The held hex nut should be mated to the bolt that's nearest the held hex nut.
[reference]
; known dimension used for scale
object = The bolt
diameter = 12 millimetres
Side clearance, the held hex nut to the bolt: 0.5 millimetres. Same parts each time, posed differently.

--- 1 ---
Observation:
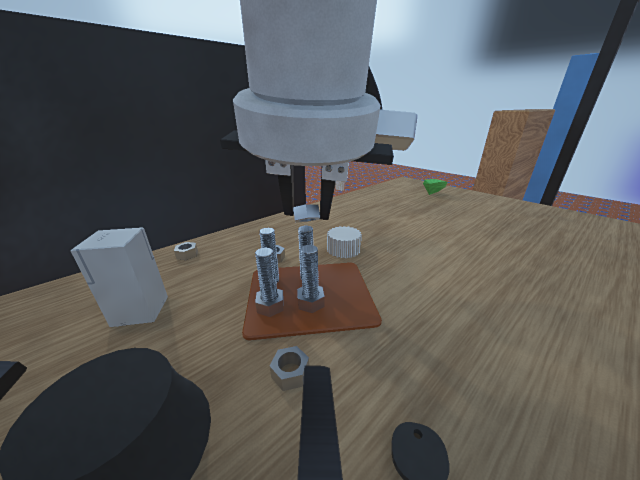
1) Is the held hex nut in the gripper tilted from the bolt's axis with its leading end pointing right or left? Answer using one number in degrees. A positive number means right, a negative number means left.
5
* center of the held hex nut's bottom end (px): [307, 220]
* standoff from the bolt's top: 7 mm

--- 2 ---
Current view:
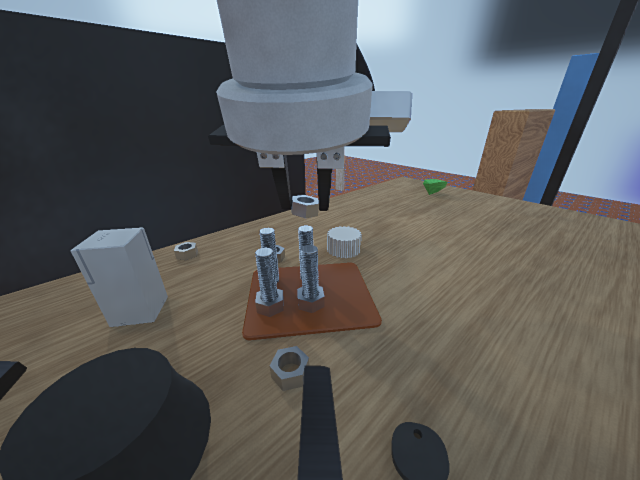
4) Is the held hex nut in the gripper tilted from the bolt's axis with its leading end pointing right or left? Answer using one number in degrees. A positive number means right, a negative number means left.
-7
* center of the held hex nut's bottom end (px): [304, 212]
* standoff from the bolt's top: 14 mm

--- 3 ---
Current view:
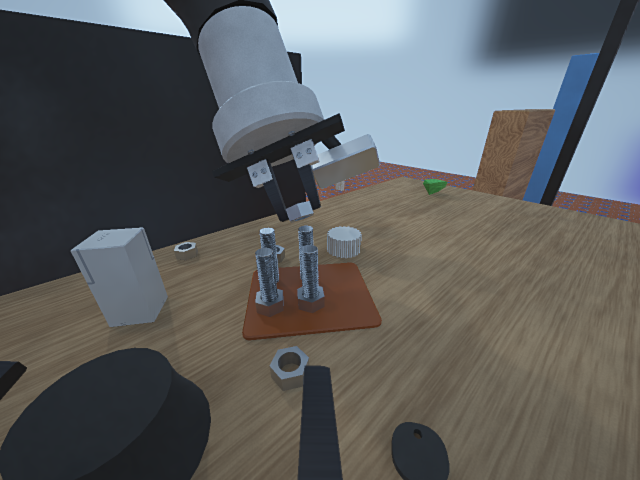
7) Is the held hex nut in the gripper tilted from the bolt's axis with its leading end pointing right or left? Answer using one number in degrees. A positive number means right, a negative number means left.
17
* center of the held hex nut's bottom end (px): [302, 218]
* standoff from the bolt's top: 7 mm

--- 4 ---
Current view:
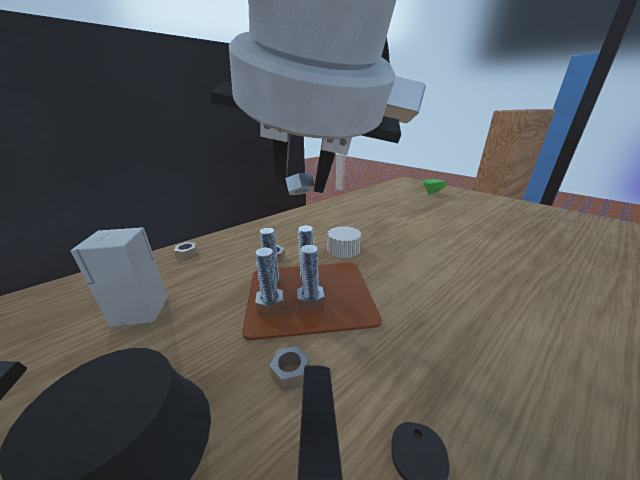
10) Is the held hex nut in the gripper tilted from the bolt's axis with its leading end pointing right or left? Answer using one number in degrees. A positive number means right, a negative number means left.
11
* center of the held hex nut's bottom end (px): [302, 190]
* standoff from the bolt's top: 30 mm

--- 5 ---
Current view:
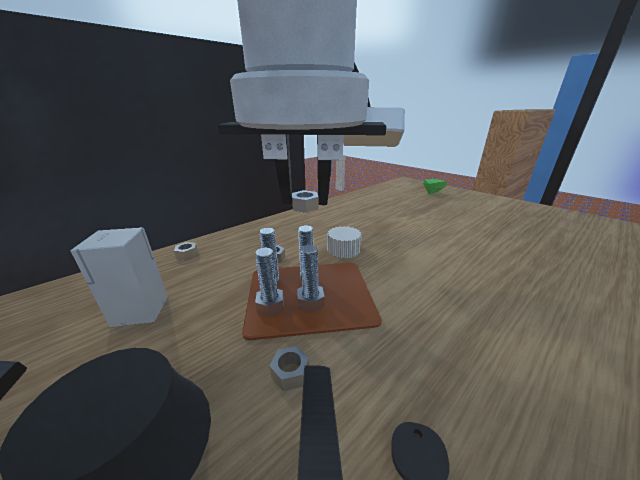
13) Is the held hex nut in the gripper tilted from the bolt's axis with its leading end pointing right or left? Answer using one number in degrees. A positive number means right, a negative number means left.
0
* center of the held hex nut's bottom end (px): [305, 207]
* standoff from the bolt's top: 16 mm

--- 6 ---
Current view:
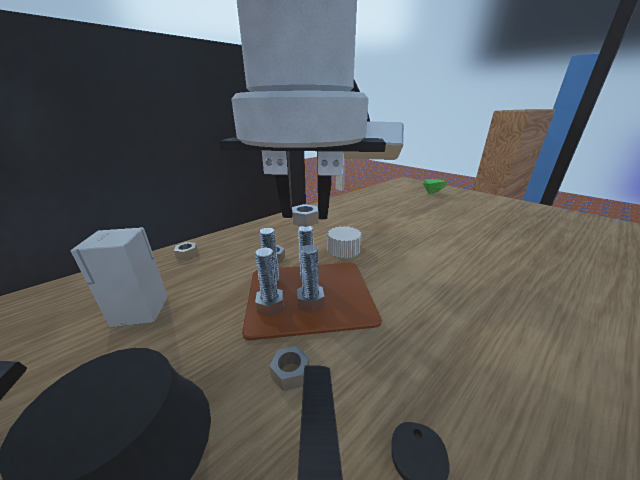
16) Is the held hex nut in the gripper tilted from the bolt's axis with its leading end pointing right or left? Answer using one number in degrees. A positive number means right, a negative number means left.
0
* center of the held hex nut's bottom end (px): [305, 221]
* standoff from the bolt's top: 6 mm

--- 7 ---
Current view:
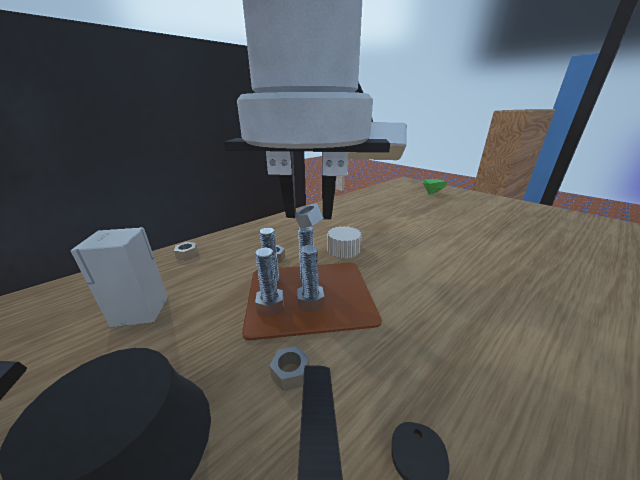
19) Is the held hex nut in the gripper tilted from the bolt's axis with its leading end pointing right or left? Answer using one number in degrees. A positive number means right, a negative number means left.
22
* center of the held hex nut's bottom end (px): [311, 221]
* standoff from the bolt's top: 6 mm

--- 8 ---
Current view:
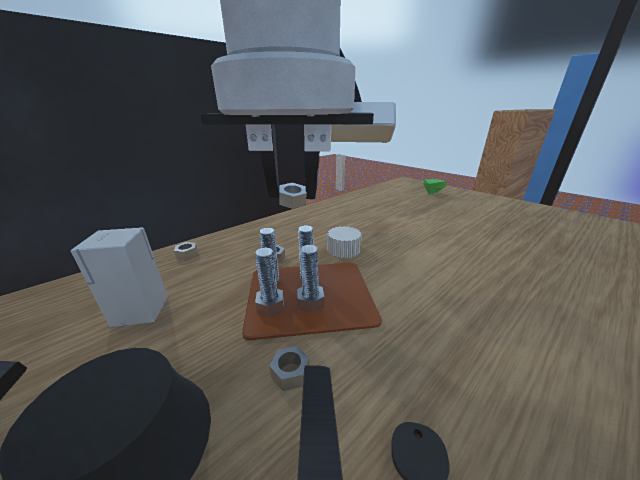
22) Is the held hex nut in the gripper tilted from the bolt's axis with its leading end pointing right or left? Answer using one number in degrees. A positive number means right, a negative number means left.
-5
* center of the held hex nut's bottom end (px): [292, 201]
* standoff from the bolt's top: 22 mm
